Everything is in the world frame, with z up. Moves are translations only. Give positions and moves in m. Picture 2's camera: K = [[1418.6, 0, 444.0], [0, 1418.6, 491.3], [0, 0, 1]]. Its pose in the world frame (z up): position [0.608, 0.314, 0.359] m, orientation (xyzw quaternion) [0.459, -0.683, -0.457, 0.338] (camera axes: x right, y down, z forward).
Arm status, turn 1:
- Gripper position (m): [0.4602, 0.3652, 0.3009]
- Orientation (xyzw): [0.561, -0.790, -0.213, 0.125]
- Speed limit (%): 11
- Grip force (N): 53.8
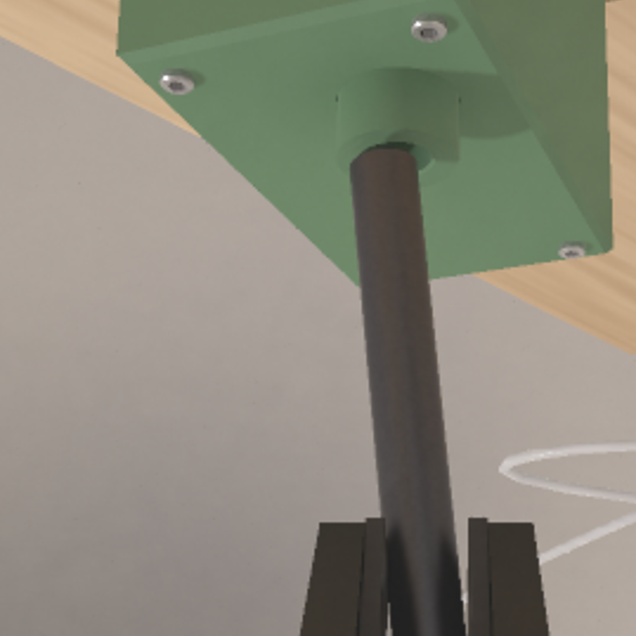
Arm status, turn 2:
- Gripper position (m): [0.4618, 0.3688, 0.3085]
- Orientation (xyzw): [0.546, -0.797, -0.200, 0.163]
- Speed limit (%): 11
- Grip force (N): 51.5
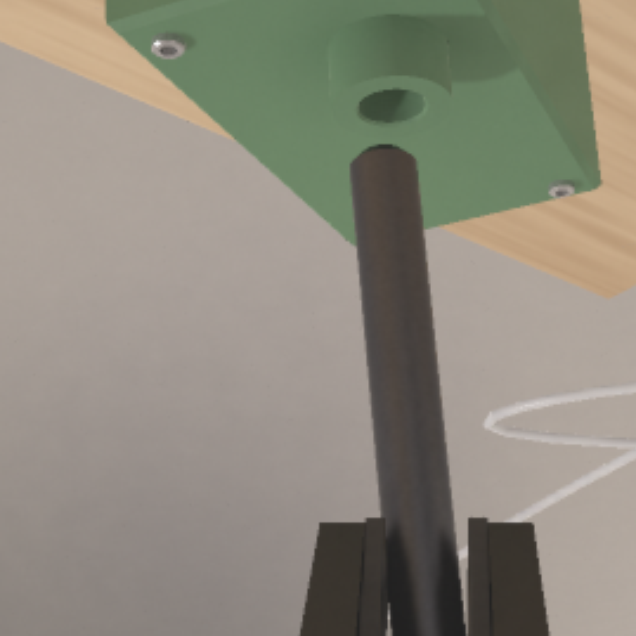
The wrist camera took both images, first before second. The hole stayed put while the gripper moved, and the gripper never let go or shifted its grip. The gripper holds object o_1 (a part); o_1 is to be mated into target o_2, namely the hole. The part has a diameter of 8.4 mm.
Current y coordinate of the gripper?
0.3688 m
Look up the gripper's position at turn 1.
[0.4602, 0.3652, 0.3009]
